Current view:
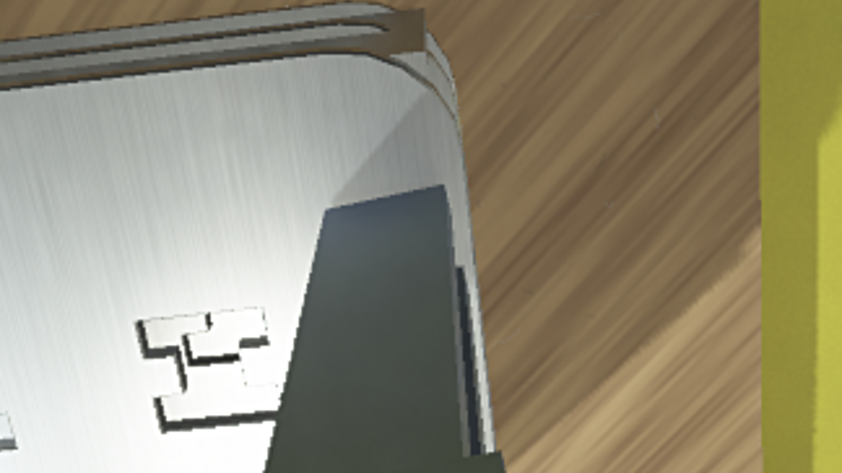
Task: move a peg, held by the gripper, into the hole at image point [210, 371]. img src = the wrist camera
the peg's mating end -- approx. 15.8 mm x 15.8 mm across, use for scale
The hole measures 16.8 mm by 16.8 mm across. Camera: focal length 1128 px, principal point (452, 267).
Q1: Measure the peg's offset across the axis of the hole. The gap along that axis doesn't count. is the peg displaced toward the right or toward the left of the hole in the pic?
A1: toward the right
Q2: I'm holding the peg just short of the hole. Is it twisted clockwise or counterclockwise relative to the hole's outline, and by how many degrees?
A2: Counterclockwise, 6 degrees.
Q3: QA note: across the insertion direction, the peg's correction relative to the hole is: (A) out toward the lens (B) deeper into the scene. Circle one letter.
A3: B
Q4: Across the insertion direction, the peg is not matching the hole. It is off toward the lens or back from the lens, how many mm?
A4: Toward the lens, 23.5 mm.
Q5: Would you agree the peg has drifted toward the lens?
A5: Yes
